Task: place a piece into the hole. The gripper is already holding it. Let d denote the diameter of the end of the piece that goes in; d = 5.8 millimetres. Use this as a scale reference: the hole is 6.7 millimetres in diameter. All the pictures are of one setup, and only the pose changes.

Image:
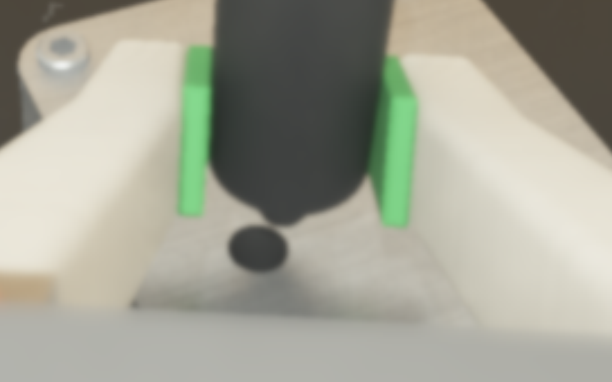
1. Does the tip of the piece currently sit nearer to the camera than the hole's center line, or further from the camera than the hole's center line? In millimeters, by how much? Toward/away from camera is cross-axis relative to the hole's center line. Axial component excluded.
1.0 mm further

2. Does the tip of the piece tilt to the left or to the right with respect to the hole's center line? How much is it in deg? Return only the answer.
0 deg

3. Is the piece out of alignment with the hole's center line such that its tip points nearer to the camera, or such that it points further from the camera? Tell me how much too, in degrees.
0 deg

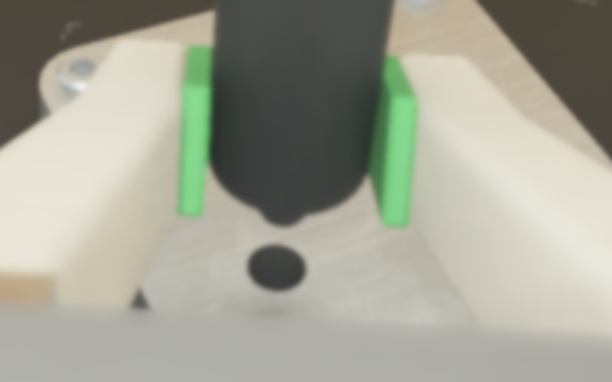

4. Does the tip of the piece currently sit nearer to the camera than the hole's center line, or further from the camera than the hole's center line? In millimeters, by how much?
0.0 mm

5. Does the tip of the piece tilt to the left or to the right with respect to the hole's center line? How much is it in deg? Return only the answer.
0 deg

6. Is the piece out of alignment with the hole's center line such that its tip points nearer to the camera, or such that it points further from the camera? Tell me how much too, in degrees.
0 deg

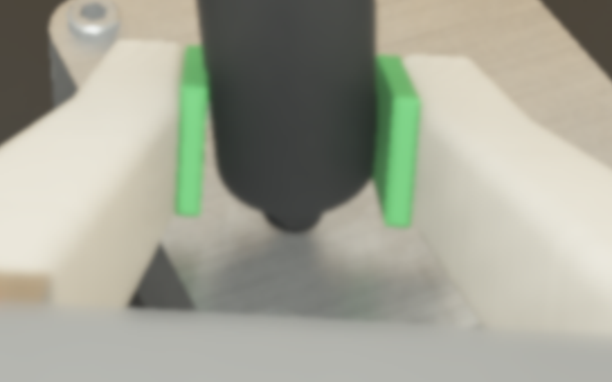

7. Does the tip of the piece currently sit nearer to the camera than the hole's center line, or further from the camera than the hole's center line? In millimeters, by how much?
2.2 mm nearer

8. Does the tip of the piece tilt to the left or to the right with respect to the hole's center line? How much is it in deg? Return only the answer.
7 deg right
